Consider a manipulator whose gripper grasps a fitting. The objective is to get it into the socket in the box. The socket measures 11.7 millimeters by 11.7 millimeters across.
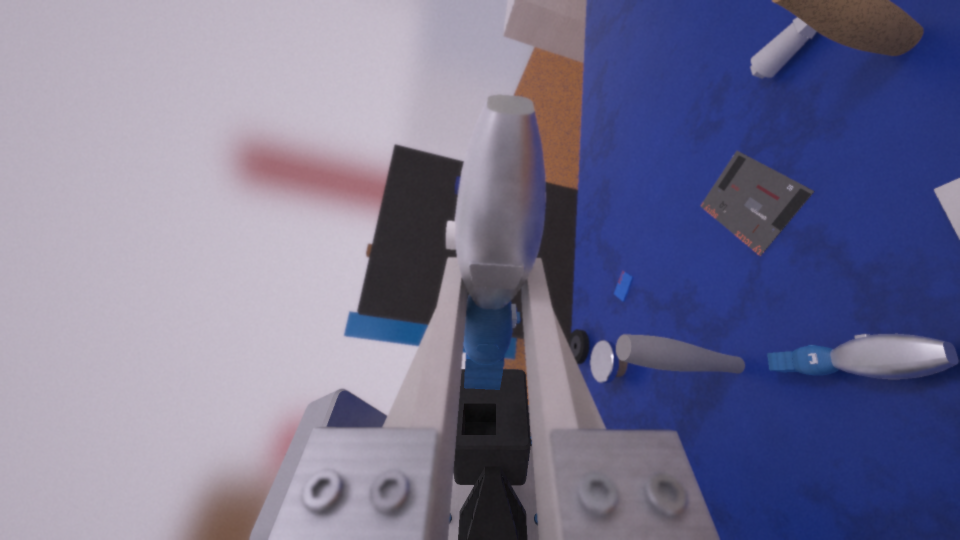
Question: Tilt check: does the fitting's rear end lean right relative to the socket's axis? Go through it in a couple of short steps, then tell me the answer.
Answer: Tip at (482, 374)
50 mm back along its center line: (495, 251)
If it were straight, that would be at (478, 244)
The difference has a component of 16.1 px right
At about 4.33 px/mm, that's 16.1 / 4.33 = 3.7 mm
Its rear end leans asin(3.7 / 50) = 4° that way, so its tip points left
=> Yes

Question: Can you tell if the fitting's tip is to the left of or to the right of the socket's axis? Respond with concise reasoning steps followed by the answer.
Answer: Tip at (482, 374), socket at (479, 418)
Gap along the axis ≈ 21.5 mm
Pushed straight in, it lands at (483, 410)
Its miss has a component of 4.5 px right
Scale that way ≈ 2.84 px/mm
Offset = 4.5 / 2.84 = 1.6 mm
=> Right

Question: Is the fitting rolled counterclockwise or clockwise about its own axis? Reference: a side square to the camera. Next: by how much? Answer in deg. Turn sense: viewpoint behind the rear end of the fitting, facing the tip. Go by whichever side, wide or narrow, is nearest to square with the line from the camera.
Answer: Counterclockwise, 4°

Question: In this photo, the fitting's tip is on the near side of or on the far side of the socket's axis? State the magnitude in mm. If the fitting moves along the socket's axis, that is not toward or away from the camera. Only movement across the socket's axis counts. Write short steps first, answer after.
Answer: Tip at (482, 374), socket at (479, 418)
Gap along the axis ≈ 21.5 mm
Pushed straight in, it lands at (483, 410)
Its miss has a component of 7.6 px to the far side
Scale that way ≈ 2.63 px/mm
Offset = 7.6 / 2.63 = 2.9 mm
=> Far side, 2.9 mm

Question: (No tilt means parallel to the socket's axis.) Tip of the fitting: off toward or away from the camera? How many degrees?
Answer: Away, 3°

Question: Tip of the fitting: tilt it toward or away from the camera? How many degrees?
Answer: Toward, 3°
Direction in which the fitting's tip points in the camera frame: [-0.07, 0.74, 0.67]
